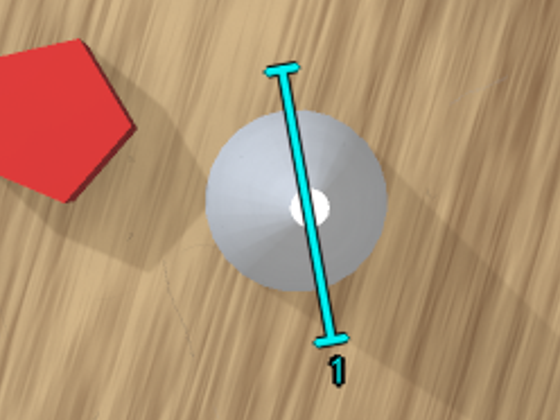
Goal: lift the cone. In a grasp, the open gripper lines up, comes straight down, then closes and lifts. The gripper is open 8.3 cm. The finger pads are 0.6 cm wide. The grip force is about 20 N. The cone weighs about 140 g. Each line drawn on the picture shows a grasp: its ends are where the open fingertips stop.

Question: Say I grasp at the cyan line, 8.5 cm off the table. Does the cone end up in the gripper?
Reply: Yes.
